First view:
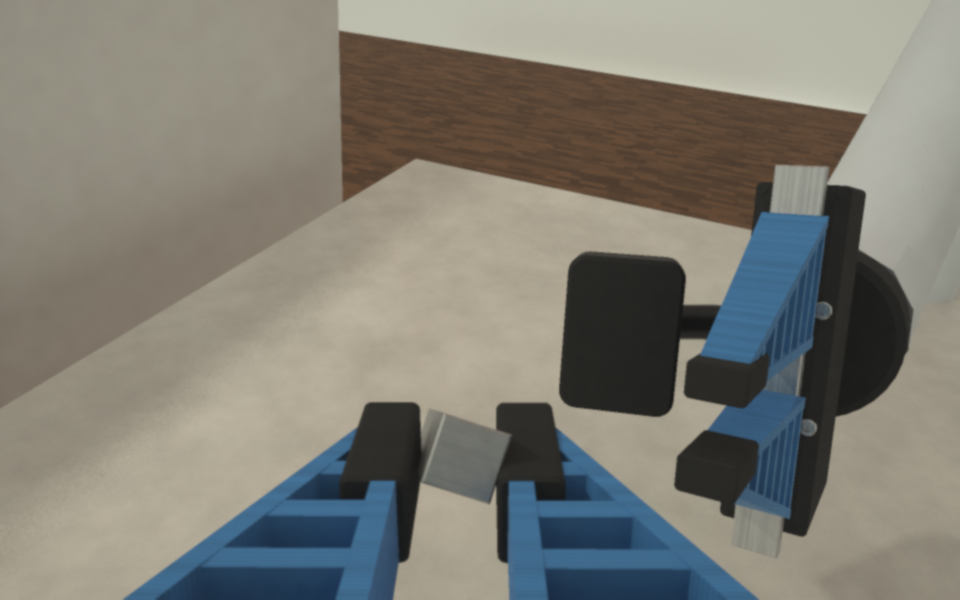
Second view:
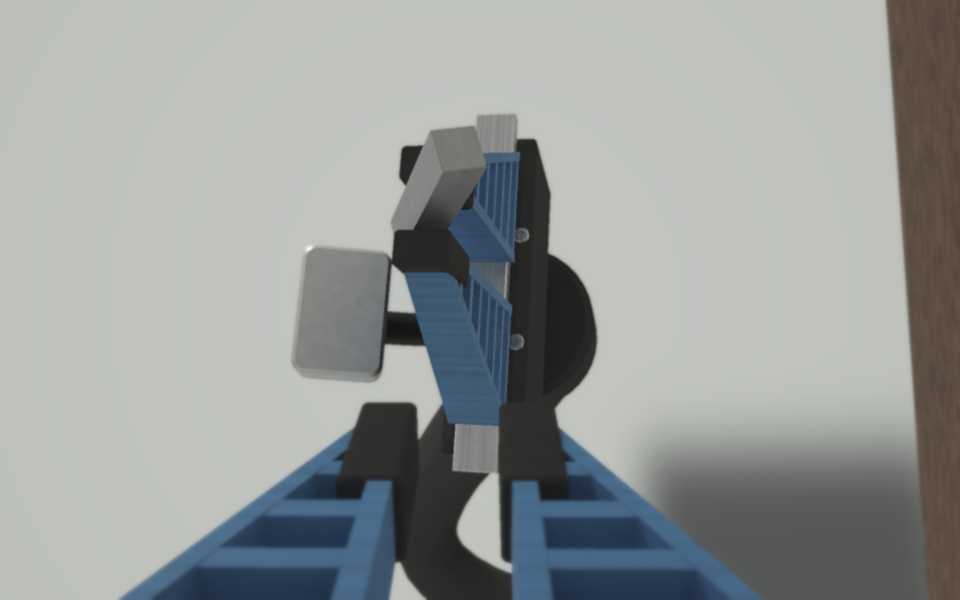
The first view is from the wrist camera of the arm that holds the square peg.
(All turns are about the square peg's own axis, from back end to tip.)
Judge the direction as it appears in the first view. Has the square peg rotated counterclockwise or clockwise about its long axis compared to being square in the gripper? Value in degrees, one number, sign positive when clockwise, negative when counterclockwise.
18
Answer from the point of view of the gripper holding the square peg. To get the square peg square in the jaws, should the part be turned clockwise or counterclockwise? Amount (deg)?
18 degrees counterclockwise
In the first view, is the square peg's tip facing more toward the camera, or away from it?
away
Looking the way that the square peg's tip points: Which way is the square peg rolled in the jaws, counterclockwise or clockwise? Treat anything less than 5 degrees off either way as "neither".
clockwise
